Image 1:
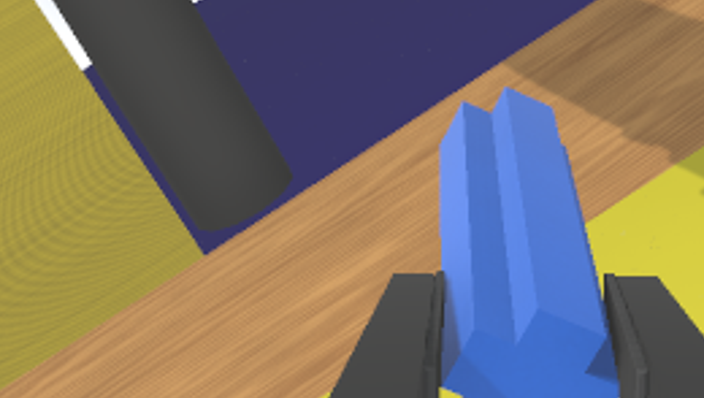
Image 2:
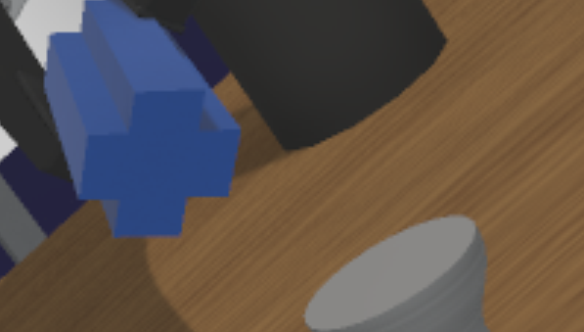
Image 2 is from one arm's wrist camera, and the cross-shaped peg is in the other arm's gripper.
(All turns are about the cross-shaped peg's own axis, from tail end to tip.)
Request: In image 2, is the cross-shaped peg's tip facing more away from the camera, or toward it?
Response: Toward
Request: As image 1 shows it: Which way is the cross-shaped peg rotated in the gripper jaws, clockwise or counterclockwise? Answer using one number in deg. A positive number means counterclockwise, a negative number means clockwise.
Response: -25
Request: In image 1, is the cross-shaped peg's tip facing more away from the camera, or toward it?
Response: Away
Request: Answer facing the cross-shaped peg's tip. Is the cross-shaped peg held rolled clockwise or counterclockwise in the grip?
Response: Counterclockwise
